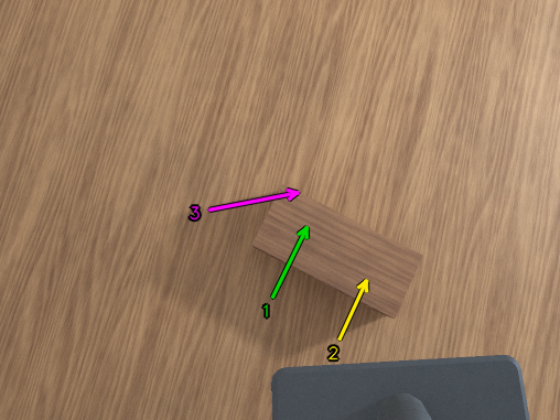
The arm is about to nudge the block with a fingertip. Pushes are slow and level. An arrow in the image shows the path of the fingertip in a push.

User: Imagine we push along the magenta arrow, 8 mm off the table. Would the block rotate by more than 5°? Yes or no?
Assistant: Yes
